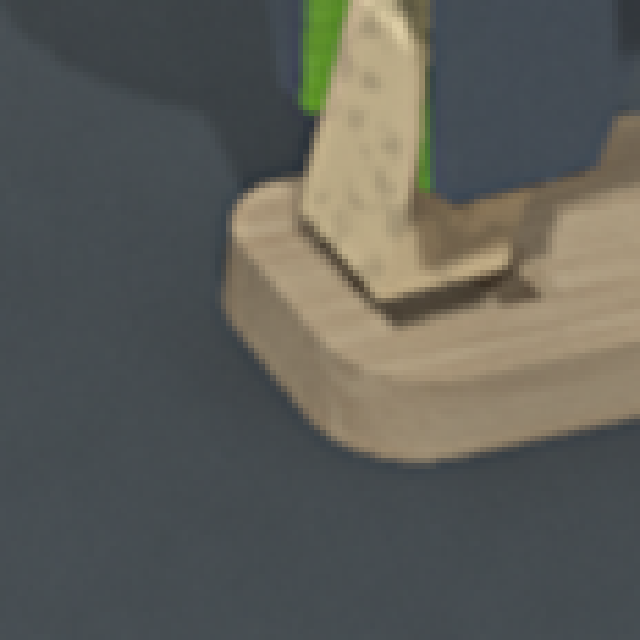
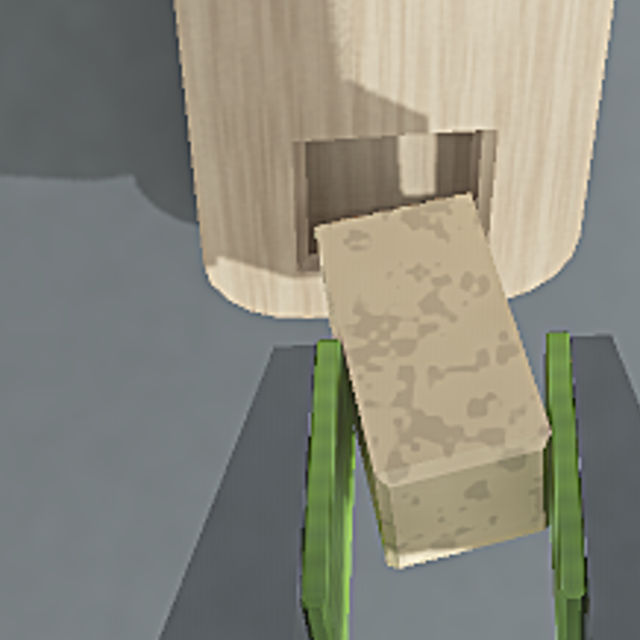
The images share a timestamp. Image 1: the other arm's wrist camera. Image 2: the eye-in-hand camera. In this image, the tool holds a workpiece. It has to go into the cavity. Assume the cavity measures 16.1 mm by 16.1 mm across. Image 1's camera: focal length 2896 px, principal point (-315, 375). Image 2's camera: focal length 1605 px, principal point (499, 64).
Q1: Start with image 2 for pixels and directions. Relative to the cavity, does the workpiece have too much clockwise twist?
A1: No.
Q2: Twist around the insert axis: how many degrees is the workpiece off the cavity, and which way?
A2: 5°, counterclockwise
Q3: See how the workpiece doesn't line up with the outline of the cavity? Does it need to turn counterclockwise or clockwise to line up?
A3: clockwise
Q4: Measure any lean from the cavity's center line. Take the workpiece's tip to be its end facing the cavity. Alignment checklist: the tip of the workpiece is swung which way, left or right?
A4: left
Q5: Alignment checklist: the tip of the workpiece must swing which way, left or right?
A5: right
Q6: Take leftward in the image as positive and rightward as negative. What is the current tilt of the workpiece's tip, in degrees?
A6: 7°
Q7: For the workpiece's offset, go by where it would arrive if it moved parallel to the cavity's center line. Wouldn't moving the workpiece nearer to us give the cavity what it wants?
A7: Yes
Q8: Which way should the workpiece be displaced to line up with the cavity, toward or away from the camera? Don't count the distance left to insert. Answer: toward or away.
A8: toward
